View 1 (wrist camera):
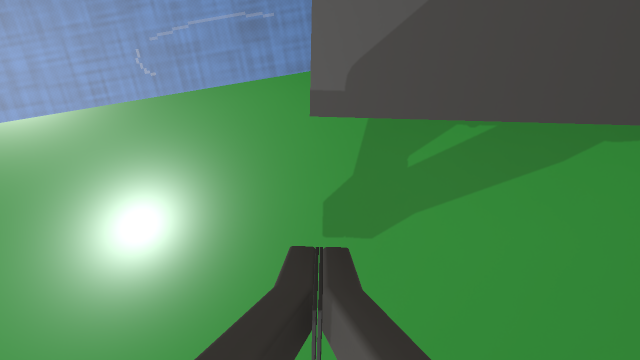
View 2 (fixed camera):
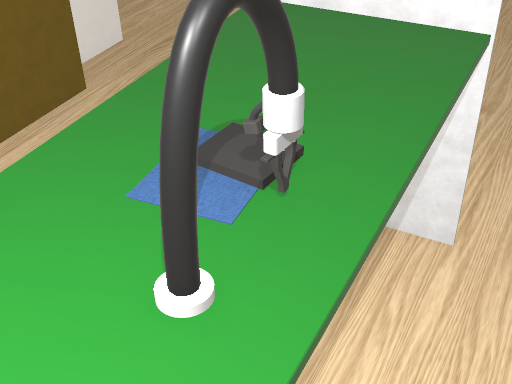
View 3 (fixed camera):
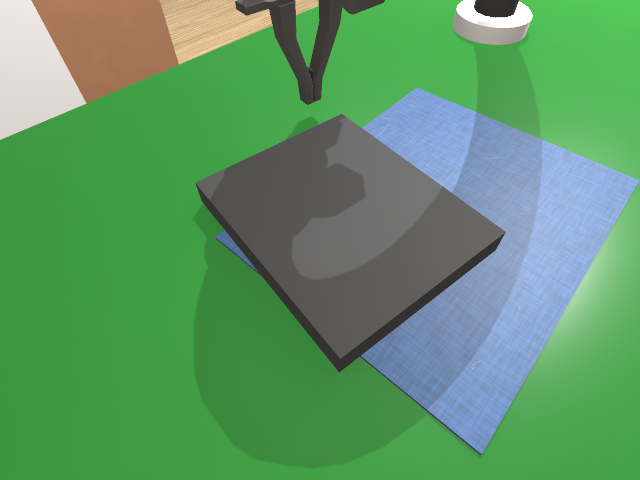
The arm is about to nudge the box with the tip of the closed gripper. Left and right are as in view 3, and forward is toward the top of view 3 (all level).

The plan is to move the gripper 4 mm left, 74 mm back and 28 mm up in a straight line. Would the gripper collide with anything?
No.
